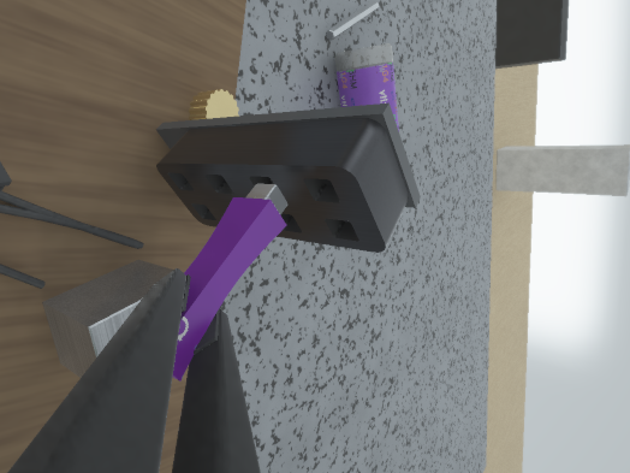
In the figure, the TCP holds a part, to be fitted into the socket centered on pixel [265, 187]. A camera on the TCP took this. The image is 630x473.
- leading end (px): (272, 193)
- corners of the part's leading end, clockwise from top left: (256, 183), (276, 184), (288, 203), (268, 202)
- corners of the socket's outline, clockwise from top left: (247, 176), (269, 176), (282, 198), (260, 196)
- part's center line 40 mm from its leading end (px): (203, 286)
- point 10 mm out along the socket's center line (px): (251, 206)
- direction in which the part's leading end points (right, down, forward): [0.52, -0.70, 0.49]
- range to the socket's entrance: 16.2 cm
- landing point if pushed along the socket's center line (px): (283, 178)
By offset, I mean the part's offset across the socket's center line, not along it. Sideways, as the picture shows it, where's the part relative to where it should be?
Too far right
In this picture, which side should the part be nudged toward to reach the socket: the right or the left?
It should be nudged toward the left.
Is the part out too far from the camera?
No
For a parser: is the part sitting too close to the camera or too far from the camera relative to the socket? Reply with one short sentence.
It is too close to the camera.
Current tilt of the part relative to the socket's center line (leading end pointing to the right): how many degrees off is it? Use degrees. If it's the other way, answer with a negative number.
2
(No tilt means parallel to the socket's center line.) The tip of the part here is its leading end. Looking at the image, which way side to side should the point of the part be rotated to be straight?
Left
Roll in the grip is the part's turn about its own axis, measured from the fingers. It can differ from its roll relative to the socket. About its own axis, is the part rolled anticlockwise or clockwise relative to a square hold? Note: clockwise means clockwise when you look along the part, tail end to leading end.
clockwise
